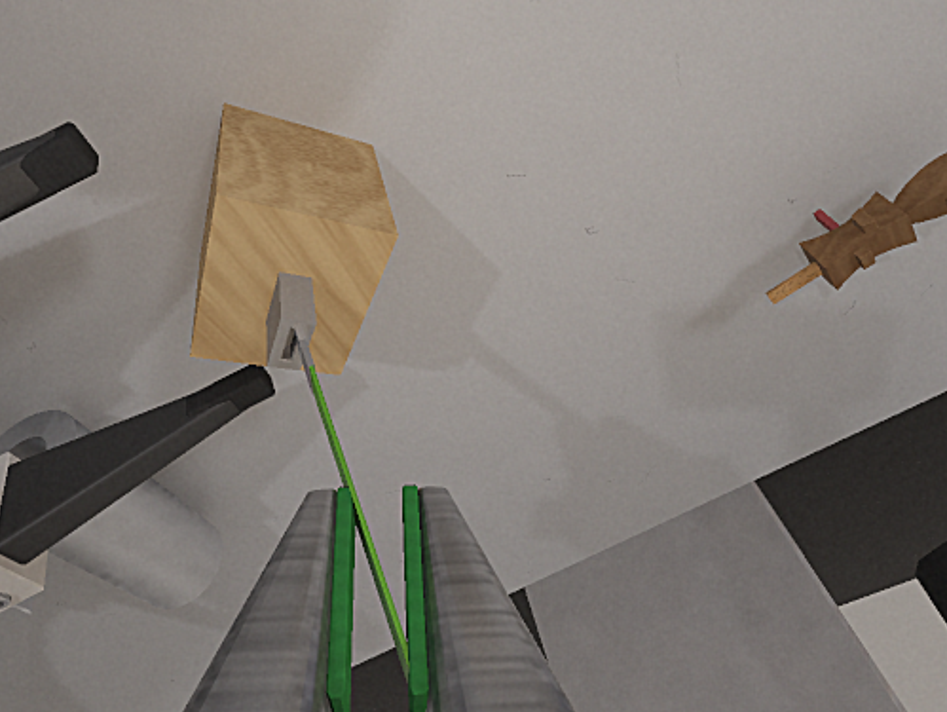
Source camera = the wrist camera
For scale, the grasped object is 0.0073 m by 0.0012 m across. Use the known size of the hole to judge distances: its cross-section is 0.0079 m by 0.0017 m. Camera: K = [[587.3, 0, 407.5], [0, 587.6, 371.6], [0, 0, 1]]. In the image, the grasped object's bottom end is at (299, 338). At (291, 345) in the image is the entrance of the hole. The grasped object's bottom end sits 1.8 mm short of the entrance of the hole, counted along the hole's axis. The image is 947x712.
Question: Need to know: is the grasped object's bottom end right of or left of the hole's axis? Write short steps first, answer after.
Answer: Tip at (299, 338), hole at (291, 345)
Gap along the axis ≈ 1.8 mm
Pushed straight in, it lands at (299, 330)
Its miss has a component of 8.9 px right
Scale that way ≈ 5.7 px/mm
Offset = 8.9 / 5.7 = 1.6 mm
Final answer: right
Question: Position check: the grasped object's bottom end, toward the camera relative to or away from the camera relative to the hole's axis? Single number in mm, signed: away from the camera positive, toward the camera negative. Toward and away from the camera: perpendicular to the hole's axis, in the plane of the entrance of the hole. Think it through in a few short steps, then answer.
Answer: Tip at (299, 338), hole at (291, 345)
Gap along the axis ≈ 1.8 mm
Pushed straight in, it lands at (299, 330)
Its miss has a component of 14.1 px toward the camera
Scale that way ≈ 4.07 px/mm
Offset = 14.1 / 4.07 = 3.5 mm
Final answer: -3.5
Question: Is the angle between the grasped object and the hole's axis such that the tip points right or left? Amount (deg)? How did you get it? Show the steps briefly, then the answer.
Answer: Tip at (299, 338)
50 mm back along its center line: (392, 617)
If it were straight, that would be at (321, 629)
The difference has a component of 72.7 px right
At about 8.32 px/mm, that's 72.7 / 8.32 = 8.7 mm
Its rear end leans asin(8.7 / 50) = 10° that way, so its tip points left
Final answer: left, 10°
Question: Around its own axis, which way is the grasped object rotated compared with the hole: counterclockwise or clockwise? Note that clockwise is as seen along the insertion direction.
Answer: counterclockwise
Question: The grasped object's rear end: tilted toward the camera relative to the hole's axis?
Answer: no
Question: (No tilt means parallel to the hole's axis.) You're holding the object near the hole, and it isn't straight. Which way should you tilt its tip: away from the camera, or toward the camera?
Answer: away
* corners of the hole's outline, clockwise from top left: (291, 329), (300, 330), (291, 361), (281, 359)
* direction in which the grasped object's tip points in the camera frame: [-0.34, -0.73, 0.60]
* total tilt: 10°
